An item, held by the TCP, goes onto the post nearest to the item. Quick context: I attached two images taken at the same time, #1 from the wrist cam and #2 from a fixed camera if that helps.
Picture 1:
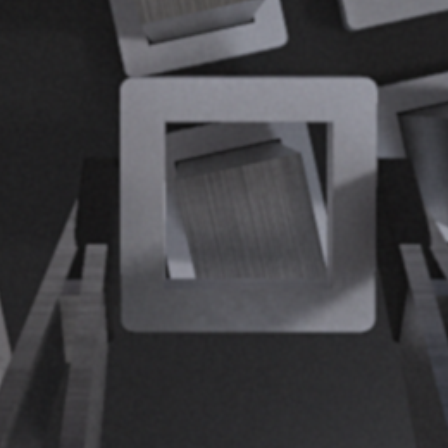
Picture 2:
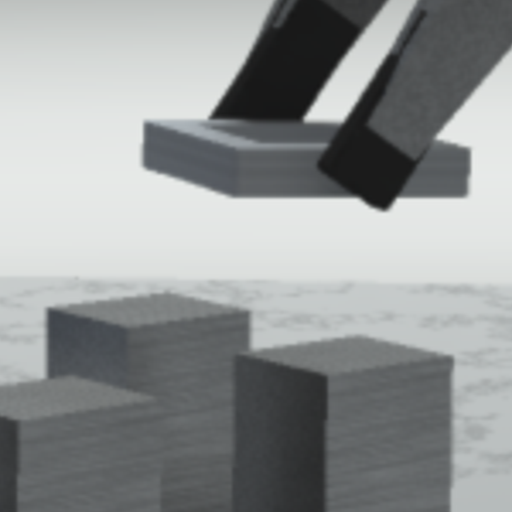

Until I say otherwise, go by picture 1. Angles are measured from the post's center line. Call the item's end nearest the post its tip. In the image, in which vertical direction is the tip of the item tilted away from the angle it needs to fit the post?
Up
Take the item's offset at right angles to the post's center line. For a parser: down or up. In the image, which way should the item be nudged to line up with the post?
down
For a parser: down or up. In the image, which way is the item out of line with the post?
up
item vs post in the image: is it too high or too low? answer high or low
high
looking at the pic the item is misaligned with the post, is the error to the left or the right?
to the left
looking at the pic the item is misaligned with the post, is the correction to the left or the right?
to the right
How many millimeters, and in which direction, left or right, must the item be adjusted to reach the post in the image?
2 mm, right
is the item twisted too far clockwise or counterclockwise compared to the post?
clockwise
